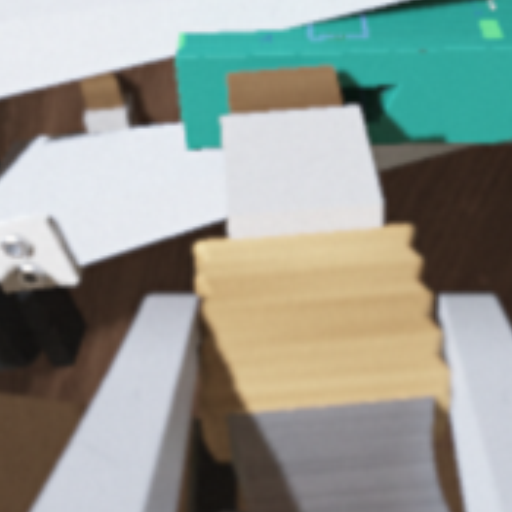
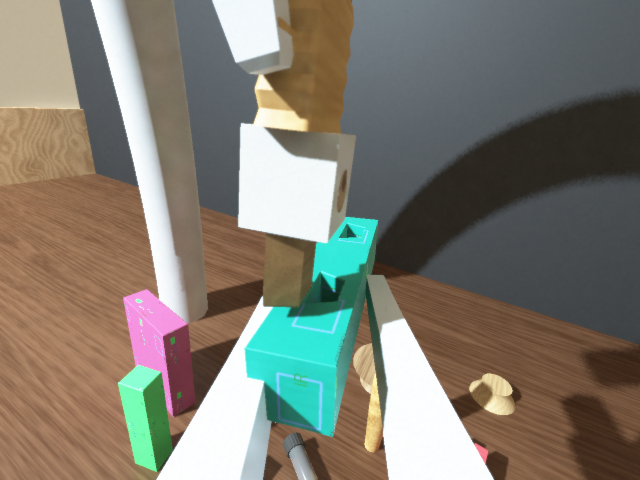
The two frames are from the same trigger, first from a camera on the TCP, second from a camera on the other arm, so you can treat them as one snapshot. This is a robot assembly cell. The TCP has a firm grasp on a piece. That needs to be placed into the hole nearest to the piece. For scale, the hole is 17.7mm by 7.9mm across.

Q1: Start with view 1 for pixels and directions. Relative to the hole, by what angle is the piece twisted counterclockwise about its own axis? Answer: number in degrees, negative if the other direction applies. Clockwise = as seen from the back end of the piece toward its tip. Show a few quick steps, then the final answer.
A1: Across its tip, its midline runs from [232, 90] to [329, 83]
Matched to the hole, that would run from [232, 90] to [329, 83]
So it's rolled about 0°
So: 0
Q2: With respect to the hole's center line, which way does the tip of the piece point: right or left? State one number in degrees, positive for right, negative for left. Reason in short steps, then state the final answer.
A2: Tip at [280, 86]
50 mm back along its center line: [315, 329]
If it were straight, that would be at [284, 312]
The difference has a component of 29.6 px right
At about 8.2 px/mm, that's 29.6 / 8.2 = 3.6 mm
Its back end leans asin(3.6 / 50) = 4° that way, so its tip points left
So: -4
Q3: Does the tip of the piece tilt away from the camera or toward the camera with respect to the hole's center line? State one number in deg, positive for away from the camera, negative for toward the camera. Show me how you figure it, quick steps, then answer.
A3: Tip at [280, 86]
50 mm back along its center line: [315, 329]
If it were straight, that would be at [284, 312]
The difference has a component of 19.9 px away from the camera
At about 5.62 px/mm, that's 19.9 / 5.62 = 3.5 mm
Its back end leans asin(3.5 / 50) = 4° that way, so its tip points toward the camera
So: -4
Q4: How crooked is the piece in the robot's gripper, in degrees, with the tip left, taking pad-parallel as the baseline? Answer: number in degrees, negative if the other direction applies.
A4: 6
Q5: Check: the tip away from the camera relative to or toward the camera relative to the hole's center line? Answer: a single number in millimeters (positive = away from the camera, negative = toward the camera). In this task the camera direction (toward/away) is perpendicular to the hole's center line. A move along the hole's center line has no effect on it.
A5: -7.2
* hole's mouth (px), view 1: [345, 106]
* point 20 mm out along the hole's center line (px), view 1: [353, 180]
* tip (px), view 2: [290, 294]
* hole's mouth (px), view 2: [326, 287]
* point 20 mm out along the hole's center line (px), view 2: [329, 219]
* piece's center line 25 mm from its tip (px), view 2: [299, 194]
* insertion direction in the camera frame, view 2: [-0.02, 0.92, 0.38]
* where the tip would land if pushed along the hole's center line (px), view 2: [291, 305]
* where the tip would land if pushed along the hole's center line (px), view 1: [280, 75]
